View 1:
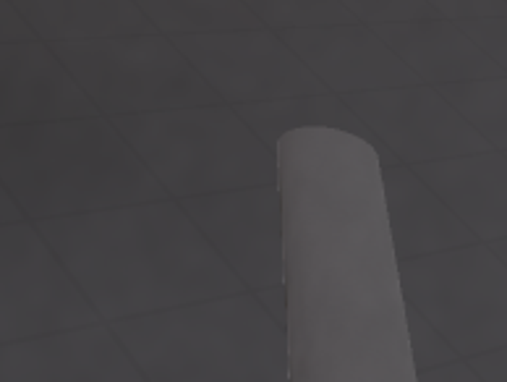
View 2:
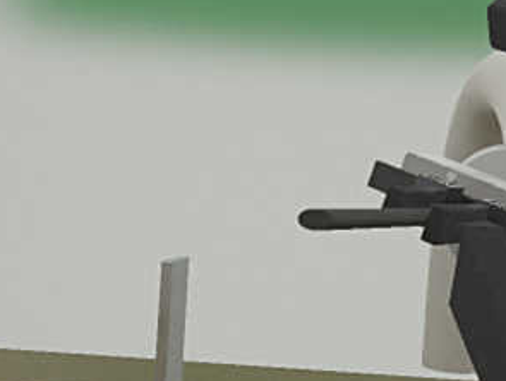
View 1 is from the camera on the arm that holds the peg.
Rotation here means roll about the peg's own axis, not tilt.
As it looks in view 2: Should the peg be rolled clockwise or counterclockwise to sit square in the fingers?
Clockwise
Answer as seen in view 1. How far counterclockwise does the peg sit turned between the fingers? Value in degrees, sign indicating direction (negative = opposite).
-19
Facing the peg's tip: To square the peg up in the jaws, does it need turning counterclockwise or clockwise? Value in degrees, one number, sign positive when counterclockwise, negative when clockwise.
-19
